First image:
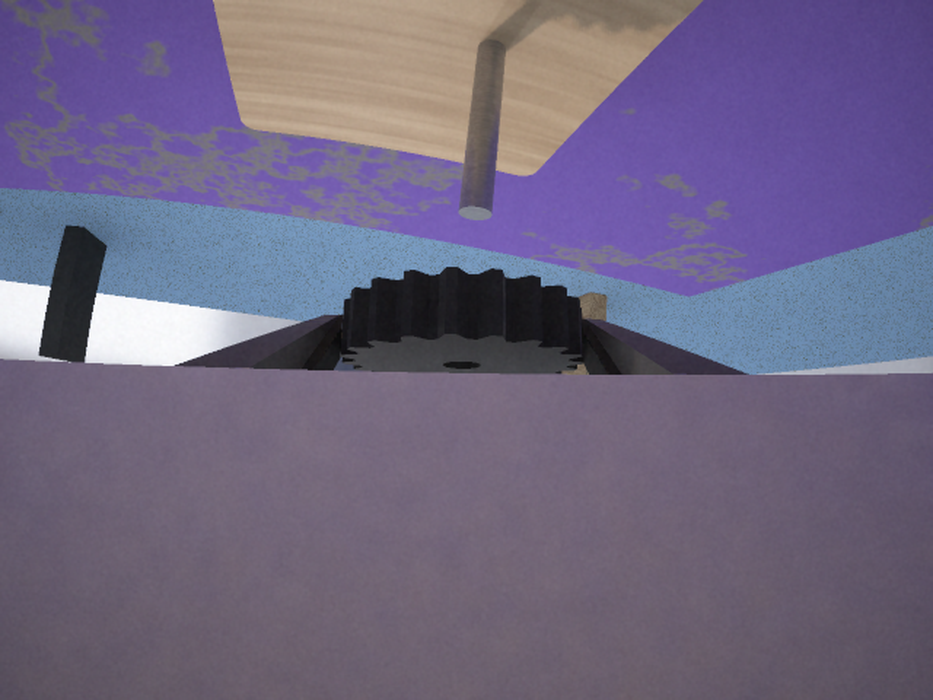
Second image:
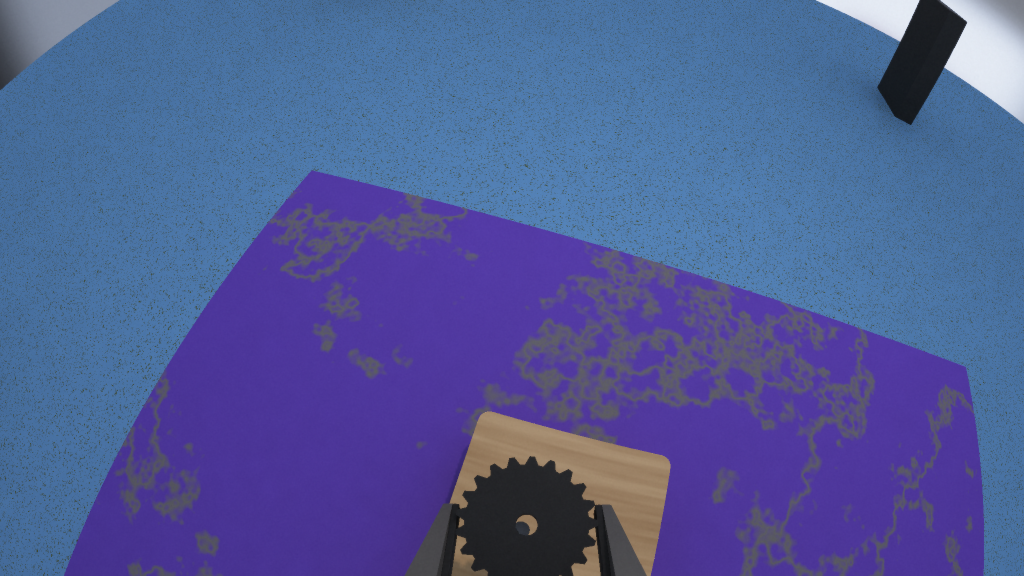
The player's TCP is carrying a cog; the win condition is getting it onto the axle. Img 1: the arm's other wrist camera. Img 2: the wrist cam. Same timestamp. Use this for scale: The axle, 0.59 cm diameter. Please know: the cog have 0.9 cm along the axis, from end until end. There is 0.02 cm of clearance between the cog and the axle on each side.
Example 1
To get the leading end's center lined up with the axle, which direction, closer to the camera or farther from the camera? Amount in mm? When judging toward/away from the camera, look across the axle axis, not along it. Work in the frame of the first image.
farther, 0.4 mm

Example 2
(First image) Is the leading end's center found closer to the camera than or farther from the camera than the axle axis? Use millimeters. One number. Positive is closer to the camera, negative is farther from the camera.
0.4

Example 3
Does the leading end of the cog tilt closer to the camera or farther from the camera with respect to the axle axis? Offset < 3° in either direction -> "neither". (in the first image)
farther

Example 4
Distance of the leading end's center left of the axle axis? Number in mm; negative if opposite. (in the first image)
0.4

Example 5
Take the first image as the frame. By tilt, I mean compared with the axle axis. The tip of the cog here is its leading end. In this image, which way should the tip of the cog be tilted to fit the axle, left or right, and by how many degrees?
Right, 4.6 degrees

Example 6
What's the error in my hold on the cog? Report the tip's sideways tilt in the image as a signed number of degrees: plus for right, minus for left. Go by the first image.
-4.6°
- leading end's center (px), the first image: (462, 312)
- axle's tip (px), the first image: (475, 213)
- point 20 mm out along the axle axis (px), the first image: (464, 325)
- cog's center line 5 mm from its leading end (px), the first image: (462, 341)
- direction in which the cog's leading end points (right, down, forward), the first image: [0.01, -0.97, 0.22]
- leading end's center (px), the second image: (526, 525)
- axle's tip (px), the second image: (520, 530)
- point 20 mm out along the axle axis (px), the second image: (525, 523)
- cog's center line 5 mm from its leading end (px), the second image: (526, 524)
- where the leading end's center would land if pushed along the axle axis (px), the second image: (522, 531)
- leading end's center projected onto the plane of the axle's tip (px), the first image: (472, 212)
